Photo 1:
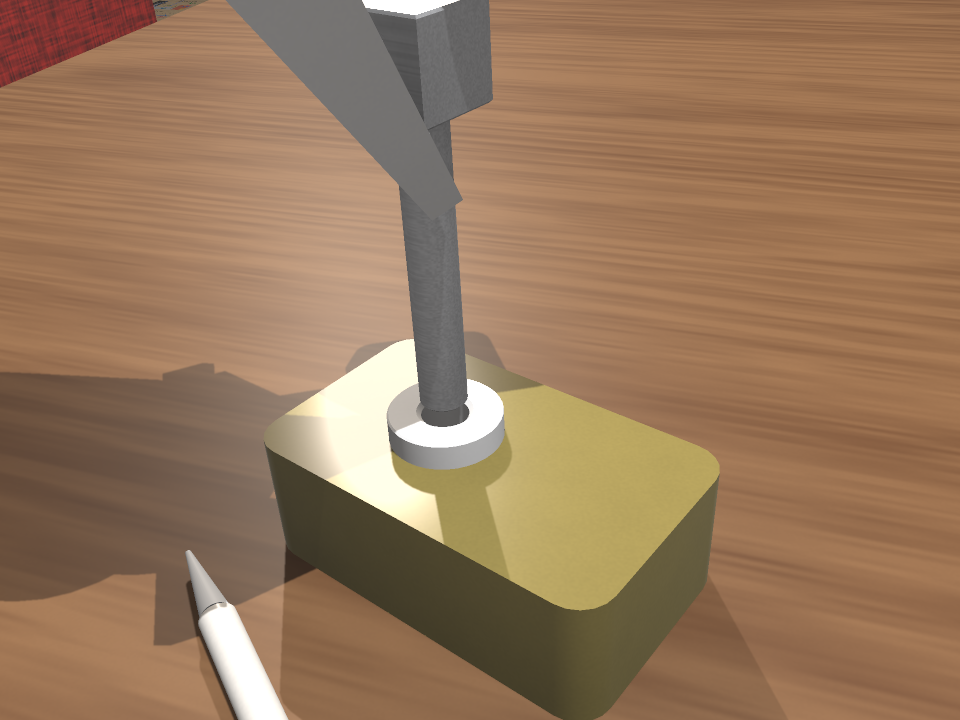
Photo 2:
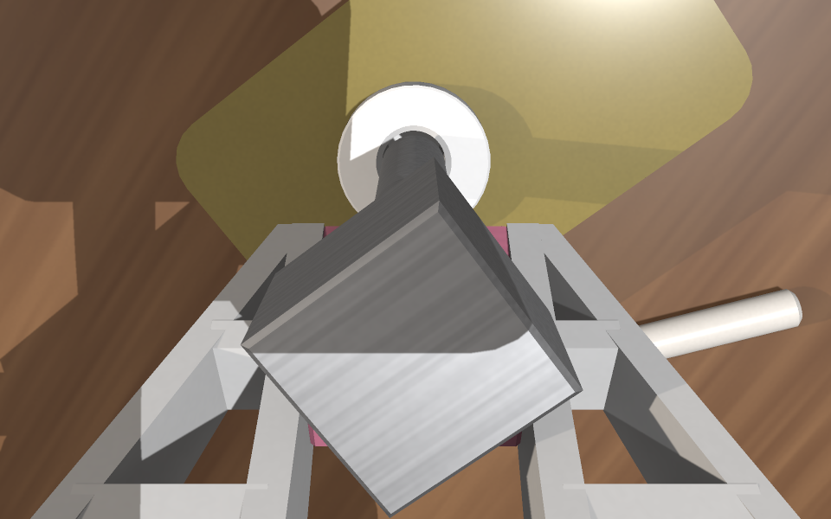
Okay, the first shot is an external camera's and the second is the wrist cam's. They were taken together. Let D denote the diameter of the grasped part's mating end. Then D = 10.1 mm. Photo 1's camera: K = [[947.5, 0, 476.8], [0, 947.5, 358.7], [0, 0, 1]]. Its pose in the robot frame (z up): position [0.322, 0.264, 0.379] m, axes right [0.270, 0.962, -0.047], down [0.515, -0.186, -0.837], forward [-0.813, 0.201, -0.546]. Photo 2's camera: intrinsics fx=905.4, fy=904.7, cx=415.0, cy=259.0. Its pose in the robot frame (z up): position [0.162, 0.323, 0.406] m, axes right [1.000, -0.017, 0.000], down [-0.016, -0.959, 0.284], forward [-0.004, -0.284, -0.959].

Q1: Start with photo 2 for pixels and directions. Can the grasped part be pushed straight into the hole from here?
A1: Yes. It's lined up and straight, so guide it straight in.
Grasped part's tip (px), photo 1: [444, 398]
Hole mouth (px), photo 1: [444, 409]
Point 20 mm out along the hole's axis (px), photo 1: [438, 329]
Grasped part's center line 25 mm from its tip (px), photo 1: [435, 295]
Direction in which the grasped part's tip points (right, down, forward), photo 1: [0.05, 0.84, 0.55]
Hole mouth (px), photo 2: [413, 163]
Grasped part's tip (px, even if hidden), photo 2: [413, 166]
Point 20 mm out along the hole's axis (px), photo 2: [413, 188]
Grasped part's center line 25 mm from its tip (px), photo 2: [413, 201]
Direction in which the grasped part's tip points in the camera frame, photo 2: [0.00, -0.28, 0.96]
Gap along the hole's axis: 2.7 mm
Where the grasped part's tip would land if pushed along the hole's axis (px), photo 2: [413, 163]
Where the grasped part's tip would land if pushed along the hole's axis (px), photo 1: [444, 409]
